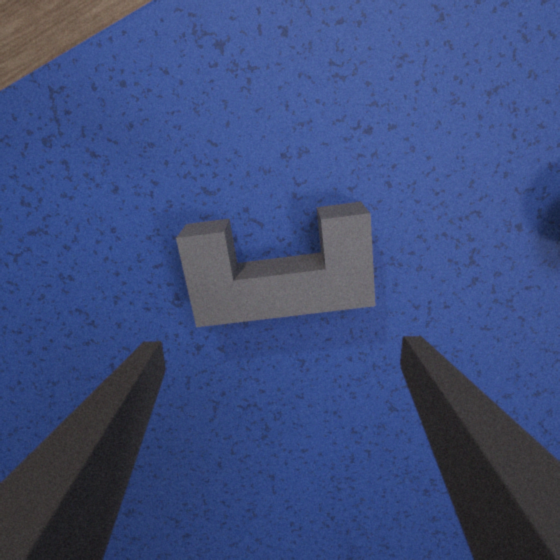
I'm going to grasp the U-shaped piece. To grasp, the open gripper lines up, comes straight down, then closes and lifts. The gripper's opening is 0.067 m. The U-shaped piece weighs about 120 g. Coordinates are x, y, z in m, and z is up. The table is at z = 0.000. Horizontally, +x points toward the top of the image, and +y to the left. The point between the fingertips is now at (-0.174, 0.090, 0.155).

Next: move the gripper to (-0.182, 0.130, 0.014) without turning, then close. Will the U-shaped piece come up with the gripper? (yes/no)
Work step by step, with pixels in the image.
Open fingertips: (154, 236) and (269, 233)
Their height above the table: 0.014 m
Way in: clear.
The fingers overlap it by 0.016 m from their tips.
Width at the pads: 0.027 m
Once gripped, the pads press on it head-on.
Weight: about 120 g
Center of mass: (279, 271), 0.050 m horizontally from the middle of where it's gripped
The pads can hold that.
Answer: yes
